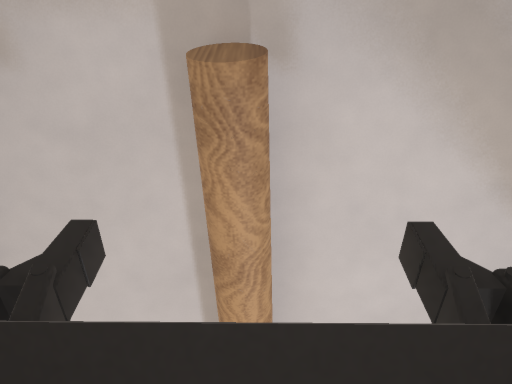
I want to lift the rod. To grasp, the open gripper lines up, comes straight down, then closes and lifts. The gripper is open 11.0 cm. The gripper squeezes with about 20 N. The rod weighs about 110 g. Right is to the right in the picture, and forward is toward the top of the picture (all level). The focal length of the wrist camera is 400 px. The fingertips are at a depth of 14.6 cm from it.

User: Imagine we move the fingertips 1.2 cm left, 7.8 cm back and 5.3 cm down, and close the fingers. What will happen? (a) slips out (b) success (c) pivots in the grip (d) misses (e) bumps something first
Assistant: b

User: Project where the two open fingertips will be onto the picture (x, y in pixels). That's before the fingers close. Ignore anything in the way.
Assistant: [138, 285] and [327, 286]
